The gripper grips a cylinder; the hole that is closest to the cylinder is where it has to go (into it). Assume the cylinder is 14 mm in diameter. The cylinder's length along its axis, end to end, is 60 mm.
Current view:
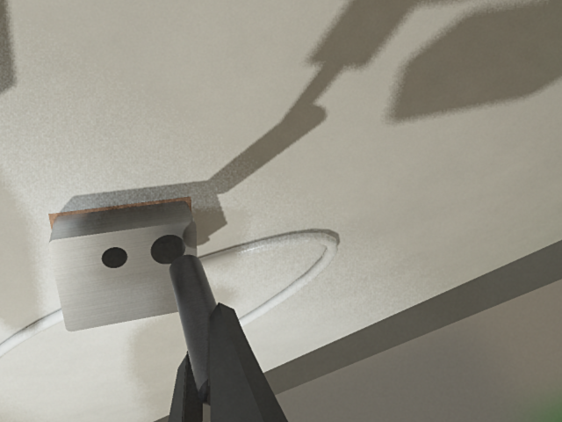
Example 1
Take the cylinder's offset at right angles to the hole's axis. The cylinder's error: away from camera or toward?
Away from the camera.
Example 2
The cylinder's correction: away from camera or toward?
Toward the camera.
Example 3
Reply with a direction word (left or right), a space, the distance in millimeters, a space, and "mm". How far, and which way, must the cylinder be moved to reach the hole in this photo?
left 5.0 mm
